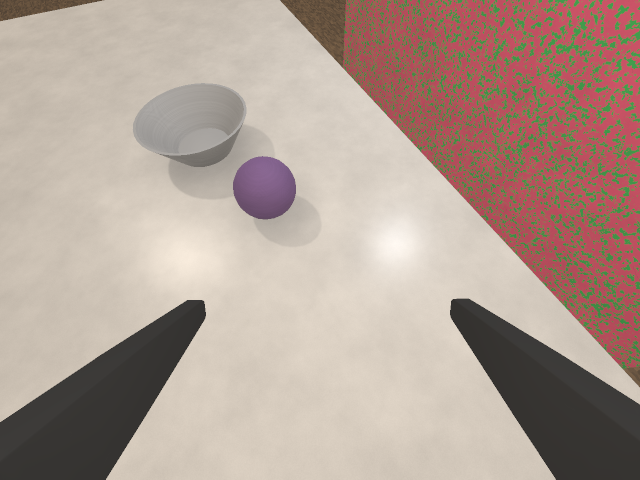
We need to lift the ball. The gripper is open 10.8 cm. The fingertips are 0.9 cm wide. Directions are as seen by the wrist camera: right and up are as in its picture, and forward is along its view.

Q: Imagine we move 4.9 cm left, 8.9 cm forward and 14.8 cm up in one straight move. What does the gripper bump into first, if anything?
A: Nothing

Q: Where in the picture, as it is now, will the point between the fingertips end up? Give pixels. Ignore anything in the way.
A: (258, 81)

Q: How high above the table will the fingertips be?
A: 16.1 cm
